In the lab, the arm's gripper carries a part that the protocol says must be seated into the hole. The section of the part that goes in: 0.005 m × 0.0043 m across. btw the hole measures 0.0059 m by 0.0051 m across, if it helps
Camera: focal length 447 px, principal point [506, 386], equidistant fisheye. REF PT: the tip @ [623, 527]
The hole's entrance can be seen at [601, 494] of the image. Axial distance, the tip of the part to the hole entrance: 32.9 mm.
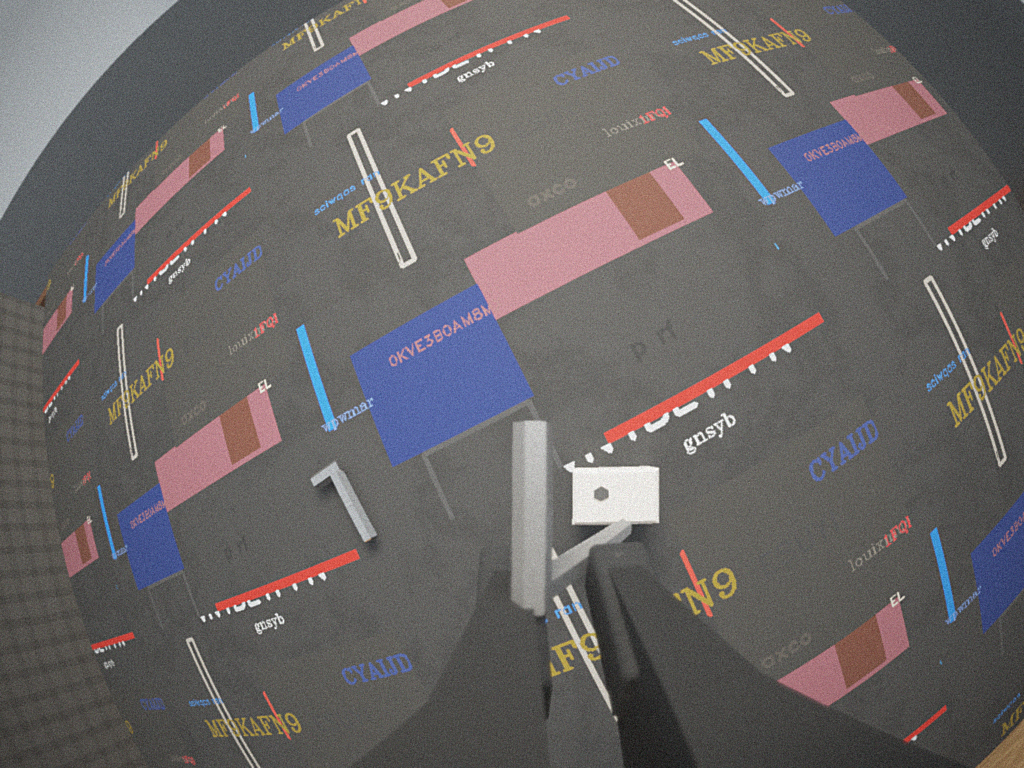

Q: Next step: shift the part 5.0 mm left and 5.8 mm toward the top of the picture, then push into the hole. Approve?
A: No. Swing the part's rear end 14° right, pivoting on its tip. Then make that move, and push it straight in.
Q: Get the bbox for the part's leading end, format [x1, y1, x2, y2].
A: [614, 518, 631, 536]
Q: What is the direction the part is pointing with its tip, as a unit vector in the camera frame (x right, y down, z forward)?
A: [0.43, 0.16, 0.89]
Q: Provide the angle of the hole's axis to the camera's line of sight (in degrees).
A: 5
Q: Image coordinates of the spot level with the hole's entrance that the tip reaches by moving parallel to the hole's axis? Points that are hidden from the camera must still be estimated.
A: [616, 512]
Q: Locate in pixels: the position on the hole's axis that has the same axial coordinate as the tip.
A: [603, 505]
